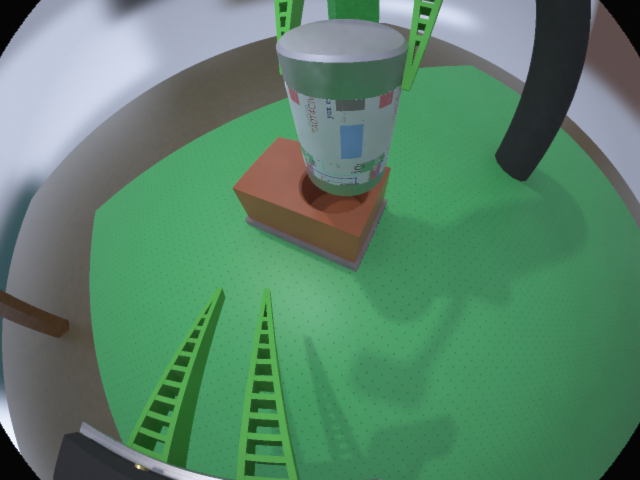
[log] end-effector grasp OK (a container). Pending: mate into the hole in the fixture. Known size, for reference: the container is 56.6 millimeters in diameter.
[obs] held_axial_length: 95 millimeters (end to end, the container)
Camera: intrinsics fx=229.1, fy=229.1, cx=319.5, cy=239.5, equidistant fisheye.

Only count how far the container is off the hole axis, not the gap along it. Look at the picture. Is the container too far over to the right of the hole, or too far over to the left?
right

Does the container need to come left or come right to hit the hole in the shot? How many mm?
Left, 8.1 mm

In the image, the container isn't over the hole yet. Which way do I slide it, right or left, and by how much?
Left, 8.1 mm

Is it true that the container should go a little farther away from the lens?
Yes

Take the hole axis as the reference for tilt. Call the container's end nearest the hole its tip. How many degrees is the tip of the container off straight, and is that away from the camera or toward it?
8°, away from the camera

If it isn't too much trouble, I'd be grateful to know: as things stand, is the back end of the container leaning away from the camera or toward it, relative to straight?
Toward

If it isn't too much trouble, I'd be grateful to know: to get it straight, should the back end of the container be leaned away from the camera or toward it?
Away
